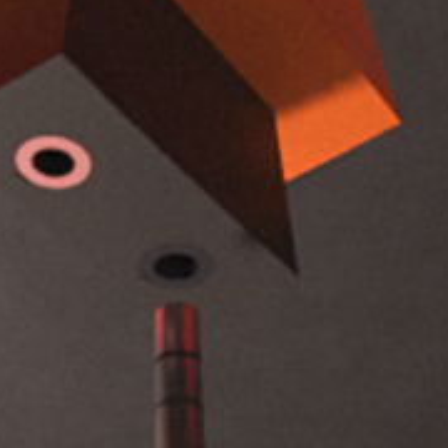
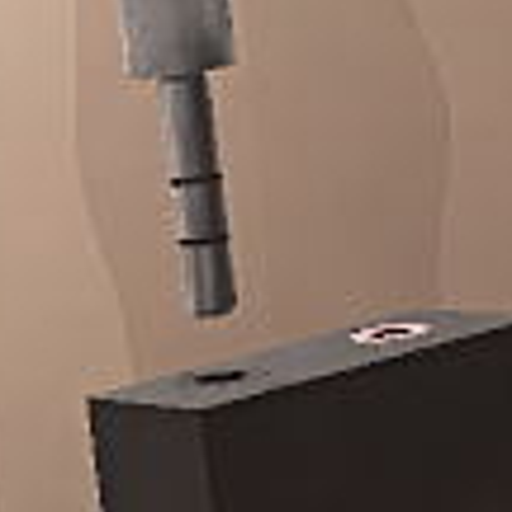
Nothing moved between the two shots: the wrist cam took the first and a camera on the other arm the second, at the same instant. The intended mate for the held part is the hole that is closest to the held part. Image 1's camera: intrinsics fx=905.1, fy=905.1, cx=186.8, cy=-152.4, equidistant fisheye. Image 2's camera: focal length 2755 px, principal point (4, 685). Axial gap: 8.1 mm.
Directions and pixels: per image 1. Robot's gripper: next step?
It's lined up and straight, so guide it straight in.
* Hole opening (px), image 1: (176, 266)
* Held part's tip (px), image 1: (177, 309)
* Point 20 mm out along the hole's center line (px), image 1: (178, 378)
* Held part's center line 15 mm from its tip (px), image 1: (179, 397)
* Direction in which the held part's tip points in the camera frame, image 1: [-0.02, -0.45, 0.89]
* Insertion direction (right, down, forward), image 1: [-0.02, -0.44, 0.90]
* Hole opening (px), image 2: (221, 378)
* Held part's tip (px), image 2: (213, 314)
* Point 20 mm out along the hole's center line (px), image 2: (201, 219)
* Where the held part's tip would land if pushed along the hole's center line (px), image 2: (220, 378)
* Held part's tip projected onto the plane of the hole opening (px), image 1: (176, 267)
